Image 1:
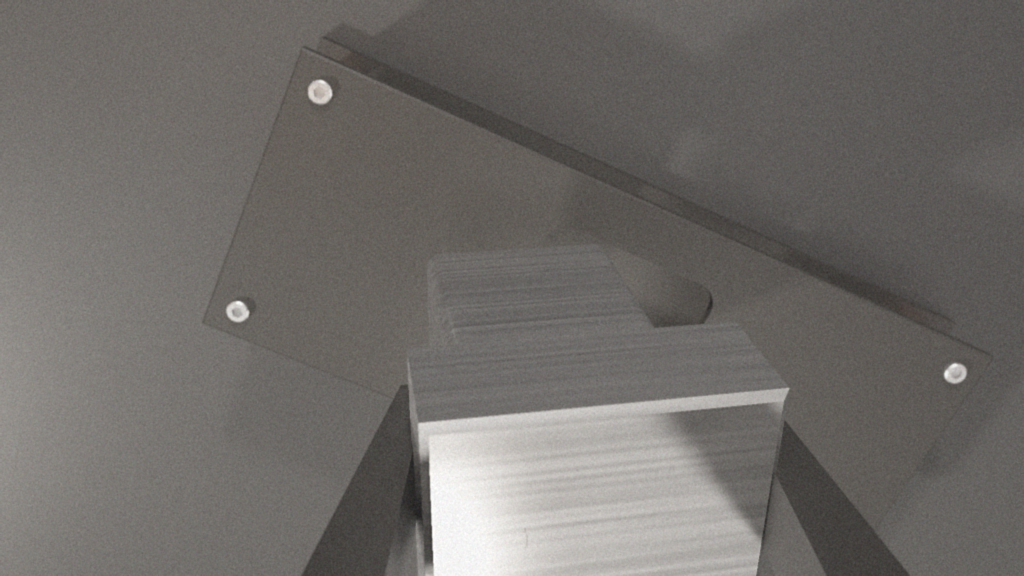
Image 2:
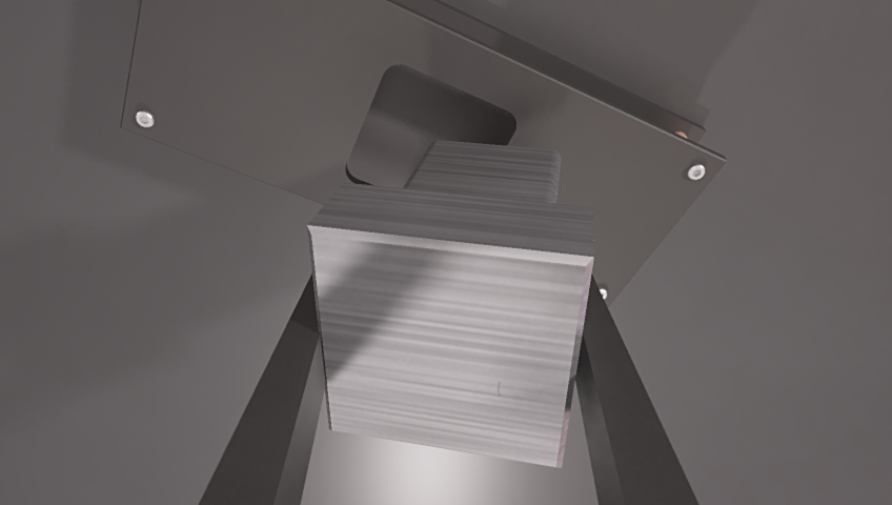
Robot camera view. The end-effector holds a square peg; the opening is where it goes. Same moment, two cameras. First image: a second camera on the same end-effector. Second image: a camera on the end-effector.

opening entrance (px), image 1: [597, 335]
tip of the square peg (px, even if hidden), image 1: [516, 326]
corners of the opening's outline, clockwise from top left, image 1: [553, 219], [721, 293], [637, 441], [477, 376]
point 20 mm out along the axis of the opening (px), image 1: [606, 383]
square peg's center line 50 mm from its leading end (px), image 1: [588, 518]
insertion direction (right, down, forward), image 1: [0.00, -0.35, 0.94]
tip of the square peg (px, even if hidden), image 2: [491, 203]
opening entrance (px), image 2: [428, 149]
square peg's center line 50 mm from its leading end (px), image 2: [450, 331]
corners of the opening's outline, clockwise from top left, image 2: [389, 58], [523, 117], [461, 225], [340, 178]
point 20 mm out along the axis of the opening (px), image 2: [425, 190]
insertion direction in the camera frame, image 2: [0.02, -0.59, 0.81]
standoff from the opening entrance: 0.013 m
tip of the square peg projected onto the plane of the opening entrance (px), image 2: [489, 176]
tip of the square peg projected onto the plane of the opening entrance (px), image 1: [516, 299]
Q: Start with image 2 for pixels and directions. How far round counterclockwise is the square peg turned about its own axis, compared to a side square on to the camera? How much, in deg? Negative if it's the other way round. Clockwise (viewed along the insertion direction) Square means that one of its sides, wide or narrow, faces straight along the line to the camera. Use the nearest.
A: 13
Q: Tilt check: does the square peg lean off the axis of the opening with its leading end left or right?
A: right
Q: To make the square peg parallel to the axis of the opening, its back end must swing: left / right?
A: right
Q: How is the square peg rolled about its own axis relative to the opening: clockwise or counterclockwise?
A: counterclockwise
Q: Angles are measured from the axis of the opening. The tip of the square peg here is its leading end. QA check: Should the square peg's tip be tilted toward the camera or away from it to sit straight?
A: The tip should be tilted 6° toward the camera.
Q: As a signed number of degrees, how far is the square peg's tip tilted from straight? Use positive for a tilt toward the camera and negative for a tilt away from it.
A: -6°
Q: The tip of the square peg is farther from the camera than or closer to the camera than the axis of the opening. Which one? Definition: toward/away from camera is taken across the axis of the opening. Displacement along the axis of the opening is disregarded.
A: farther
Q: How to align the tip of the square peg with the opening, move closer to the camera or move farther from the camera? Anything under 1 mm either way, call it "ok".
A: closer
